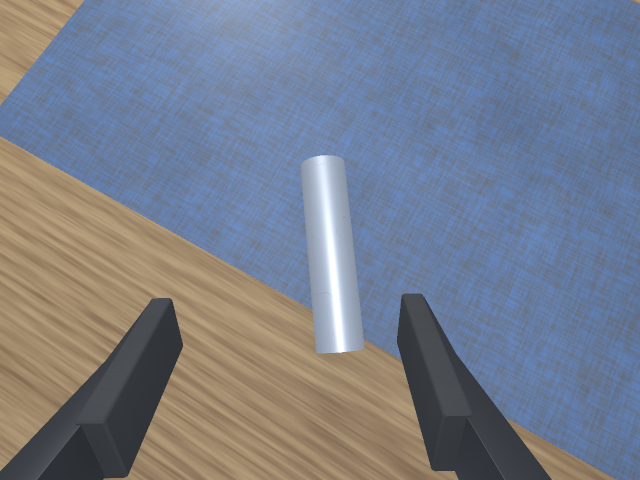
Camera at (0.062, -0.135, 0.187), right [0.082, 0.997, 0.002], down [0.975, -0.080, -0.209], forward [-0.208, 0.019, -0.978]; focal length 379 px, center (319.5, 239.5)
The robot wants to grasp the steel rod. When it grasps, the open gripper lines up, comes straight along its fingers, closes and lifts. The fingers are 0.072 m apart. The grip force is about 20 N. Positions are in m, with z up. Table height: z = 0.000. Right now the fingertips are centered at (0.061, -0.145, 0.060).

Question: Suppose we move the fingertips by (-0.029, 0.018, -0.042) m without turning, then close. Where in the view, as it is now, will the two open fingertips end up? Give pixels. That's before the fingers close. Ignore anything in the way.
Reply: (251, 253) and (411, 250)

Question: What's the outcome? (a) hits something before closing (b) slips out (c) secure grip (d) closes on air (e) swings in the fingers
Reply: c

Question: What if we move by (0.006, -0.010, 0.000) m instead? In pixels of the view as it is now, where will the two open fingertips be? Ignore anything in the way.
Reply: (148, 344) and (371, 340)

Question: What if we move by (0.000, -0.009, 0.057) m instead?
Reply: (11, 328) and (414, 321)

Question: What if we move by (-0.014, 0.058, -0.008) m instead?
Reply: (350, 269) and (551, 265)
